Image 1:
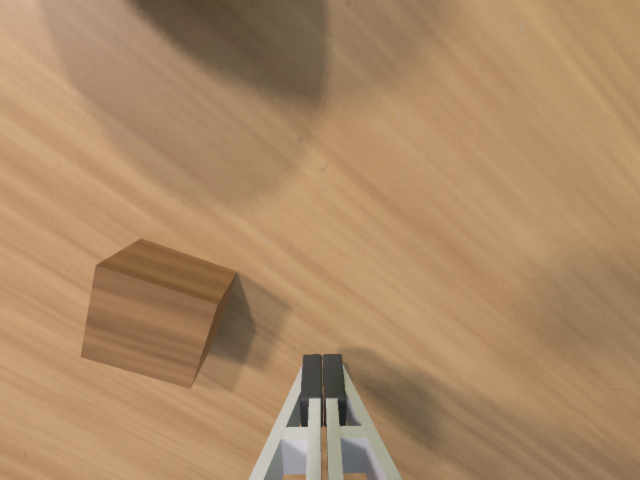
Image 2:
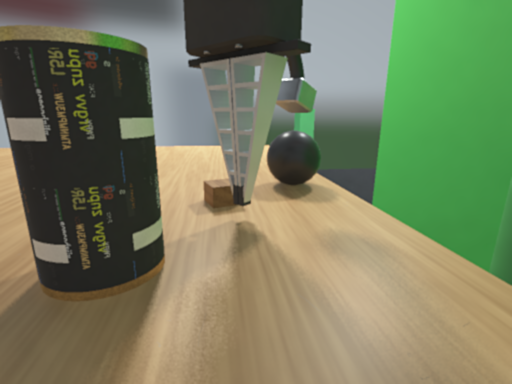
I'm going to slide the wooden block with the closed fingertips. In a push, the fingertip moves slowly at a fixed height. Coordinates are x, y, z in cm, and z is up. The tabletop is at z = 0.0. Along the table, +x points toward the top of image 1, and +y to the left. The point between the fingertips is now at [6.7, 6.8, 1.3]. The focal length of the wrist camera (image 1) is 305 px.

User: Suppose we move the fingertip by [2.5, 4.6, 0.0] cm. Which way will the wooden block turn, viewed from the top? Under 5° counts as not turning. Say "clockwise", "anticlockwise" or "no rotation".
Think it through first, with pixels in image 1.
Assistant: The push goes from [322, 366] to [165, 298].
In image 1, it goes mostly left.
The center of mass is at [164, 310]. Projected to the push's height, it's at [160, 315].
The push's line passes above the center of mass.
Pushing left, above the center of mass, turns it counterclockwise.
Answer: anticlockwise
